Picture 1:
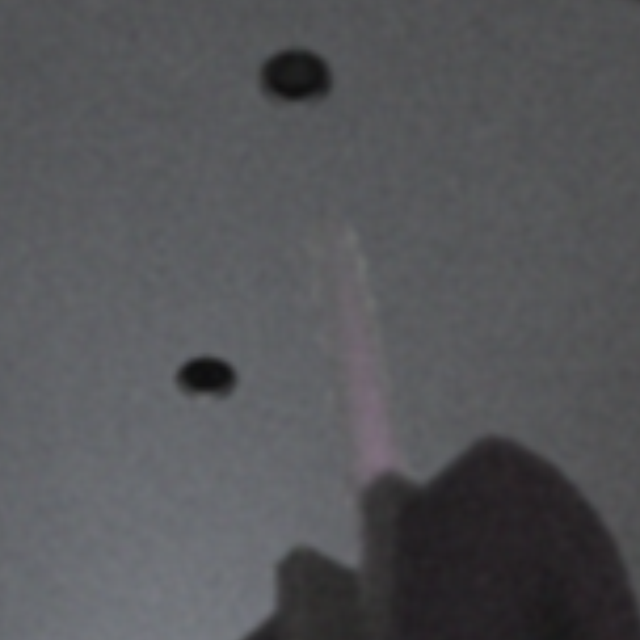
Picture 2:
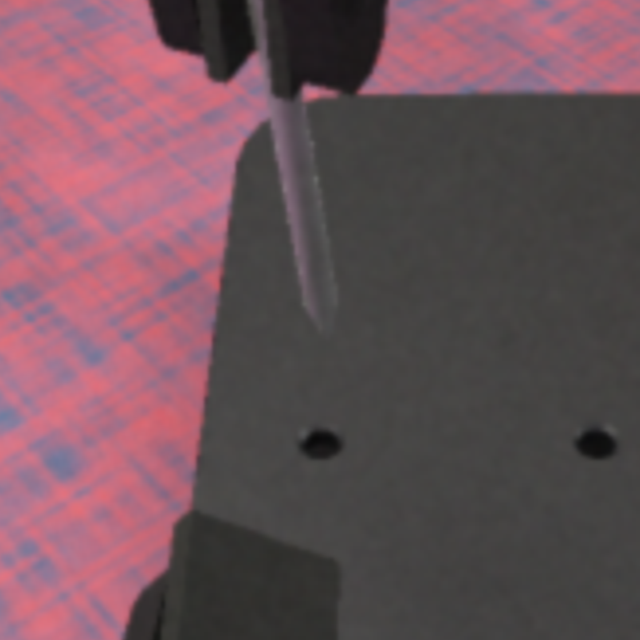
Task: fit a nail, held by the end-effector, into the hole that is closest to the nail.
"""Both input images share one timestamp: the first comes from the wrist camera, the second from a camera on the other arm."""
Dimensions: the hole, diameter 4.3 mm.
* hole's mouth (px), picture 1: x=295, y=80
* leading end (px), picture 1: x=324, y=206
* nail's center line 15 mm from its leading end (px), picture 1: x=349, y=332
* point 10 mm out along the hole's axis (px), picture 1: x=300, y=147
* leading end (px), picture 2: x=327, y=338
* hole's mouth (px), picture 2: x=321, y=440
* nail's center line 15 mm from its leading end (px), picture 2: x=308, y=230
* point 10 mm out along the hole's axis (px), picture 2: x=316, y=381
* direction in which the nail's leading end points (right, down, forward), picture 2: [0.09, 0.68, 0.73]
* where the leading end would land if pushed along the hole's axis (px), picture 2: x=334, y=428
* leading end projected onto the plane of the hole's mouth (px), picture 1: x=315, y=101
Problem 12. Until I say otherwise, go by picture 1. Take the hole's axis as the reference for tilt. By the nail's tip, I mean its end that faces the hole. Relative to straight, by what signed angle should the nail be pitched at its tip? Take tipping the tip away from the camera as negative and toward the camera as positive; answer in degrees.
+4°
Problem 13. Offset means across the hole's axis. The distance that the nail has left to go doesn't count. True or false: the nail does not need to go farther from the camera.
True
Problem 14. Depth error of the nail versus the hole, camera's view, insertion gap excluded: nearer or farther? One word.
farther
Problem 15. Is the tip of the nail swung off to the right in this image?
No.
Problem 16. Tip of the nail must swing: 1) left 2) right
2
